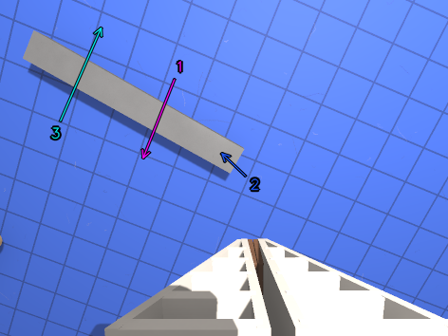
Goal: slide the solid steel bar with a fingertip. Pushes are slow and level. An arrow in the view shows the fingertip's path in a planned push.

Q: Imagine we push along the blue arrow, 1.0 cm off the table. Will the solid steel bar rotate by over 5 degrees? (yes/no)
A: no
